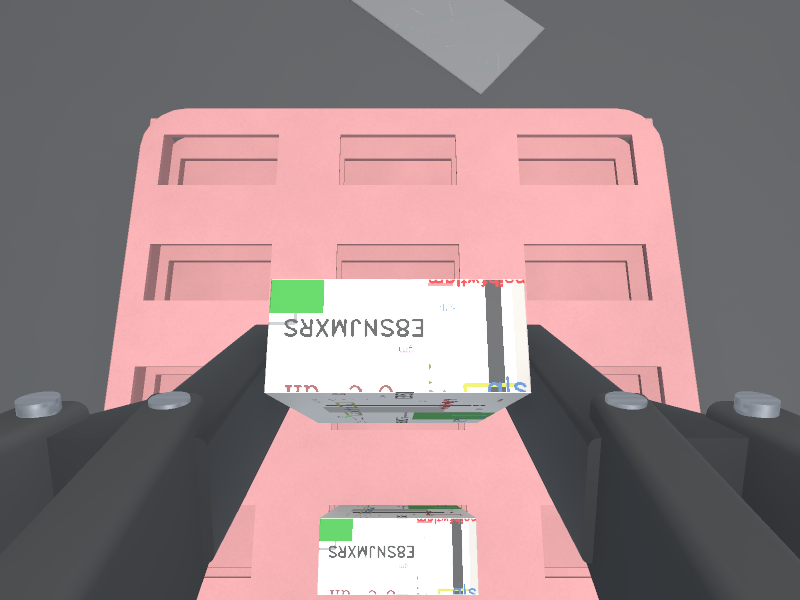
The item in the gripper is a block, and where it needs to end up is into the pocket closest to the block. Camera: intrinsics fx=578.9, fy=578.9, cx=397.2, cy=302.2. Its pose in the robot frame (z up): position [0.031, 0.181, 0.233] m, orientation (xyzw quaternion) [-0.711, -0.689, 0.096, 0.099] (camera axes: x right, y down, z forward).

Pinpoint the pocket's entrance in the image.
x=397, y=397

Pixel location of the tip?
x=397, y=387

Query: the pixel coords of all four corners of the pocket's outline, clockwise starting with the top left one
x=333, y=366, x=462, y=366, x=464, y=430, x=331, y=430

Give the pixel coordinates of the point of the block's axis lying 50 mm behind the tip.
x=397, y=352

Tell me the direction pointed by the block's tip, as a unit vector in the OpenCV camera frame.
[0.00, 0.27, 0.96]

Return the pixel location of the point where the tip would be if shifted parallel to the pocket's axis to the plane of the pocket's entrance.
x=397, y=403

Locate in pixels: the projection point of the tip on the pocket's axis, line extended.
x=398, y=379

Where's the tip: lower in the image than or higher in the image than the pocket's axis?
Lower

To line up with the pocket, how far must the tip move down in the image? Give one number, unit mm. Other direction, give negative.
-2

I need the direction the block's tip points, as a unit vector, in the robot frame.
[0.00, 0.00, -1.00]

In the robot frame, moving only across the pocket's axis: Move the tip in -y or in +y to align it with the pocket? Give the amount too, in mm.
0 mm

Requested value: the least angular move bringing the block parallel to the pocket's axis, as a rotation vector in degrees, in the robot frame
[0, 0, 0]

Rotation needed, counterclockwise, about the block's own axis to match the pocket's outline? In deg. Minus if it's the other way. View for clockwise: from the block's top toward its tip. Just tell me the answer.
0.0
